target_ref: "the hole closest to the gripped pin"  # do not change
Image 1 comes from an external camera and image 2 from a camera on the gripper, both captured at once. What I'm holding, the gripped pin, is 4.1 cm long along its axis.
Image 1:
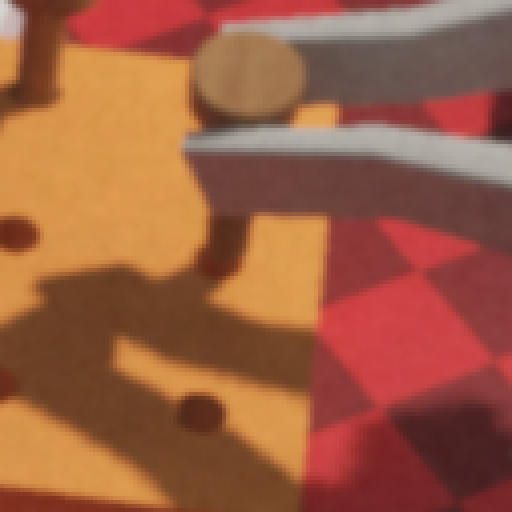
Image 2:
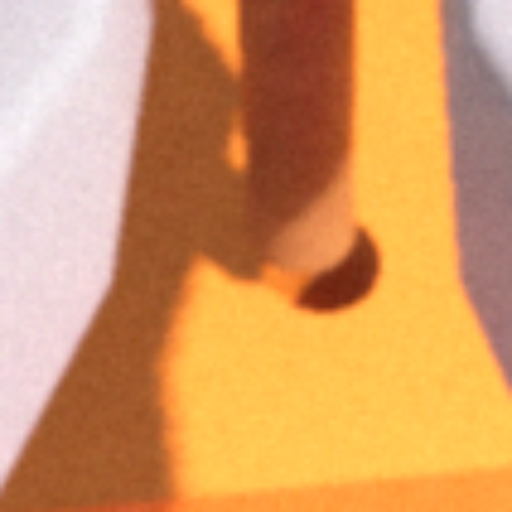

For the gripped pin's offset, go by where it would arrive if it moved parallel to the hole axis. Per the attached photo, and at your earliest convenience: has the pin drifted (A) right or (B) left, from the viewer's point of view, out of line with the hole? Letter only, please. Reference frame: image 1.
A

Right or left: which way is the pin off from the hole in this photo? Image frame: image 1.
It's off to the right.

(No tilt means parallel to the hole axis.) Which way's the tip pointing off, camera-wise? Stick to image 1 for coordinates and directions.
Away from the camera.

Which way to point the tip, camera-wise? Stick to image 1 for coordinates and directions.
Toward the camera.

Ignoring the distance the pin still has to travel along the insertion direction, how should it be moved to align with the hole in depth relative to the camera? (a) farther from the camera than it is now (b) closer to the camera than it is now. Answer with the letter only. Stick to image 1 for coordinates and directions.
a

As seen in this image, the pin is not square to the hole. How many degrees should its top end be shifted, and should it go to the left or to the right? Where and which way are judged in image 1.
2 degrees, to the right

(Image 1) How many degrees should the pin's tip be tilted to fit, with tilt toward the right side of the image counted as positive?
-2°
